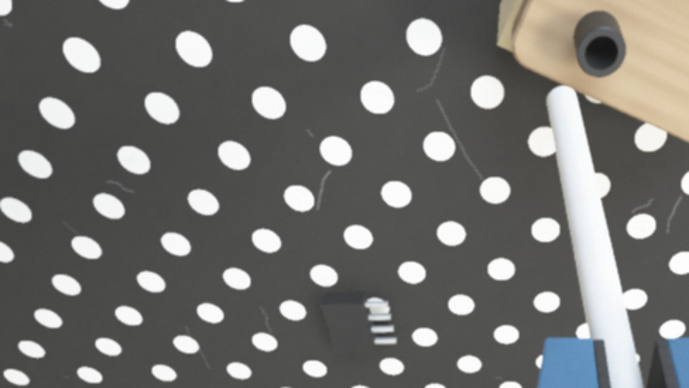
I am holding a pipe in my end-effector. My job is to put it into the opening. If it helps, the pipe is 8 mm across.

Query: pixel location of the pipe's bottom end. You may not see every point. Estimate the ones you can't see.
[561, 99]
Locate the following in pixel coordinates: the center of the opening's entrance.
[601, 53]
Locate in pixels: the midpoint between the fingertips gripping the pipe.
[623, 380]
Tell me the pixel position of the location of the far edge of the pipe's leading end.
[564, 112]
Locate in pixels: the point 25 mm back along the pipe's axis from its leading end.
[574, 160]
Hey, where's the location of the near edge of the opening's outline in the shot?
[598, 36]
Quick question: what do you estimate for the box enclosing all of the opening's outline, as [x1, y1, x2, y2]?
[584, 35, 618, 70]
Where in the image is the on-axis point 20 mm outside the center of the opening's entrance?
[609, 84]
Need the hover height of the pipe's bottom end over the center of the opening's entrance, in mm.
2.9
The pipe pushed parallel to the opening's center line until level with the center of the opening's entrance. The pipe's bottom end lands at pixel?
[561, 95]
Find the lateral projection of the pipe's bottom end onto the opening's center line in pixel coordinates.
[602, 57]
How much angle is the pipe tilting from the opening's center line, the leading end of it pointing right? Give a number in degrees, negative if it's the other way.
-2
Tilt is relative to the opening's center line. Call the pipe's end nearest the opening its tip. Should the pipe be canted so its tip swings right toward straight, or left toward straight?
Right
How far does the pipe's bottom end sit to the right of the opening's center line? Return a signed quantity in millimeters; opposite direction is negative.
-12.3
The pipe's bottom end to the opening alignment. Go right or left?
Right
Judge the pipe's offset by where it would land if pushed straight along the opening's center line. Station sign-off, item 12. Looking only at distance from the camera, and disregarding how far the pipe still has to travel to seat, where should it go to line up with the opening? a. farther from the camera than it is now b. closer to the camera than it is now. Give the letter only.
b
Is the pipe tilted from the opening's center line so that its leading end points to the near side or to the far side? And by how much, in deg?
11 deg to the near side
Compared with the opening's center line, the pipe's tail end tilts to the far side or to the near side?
Far side
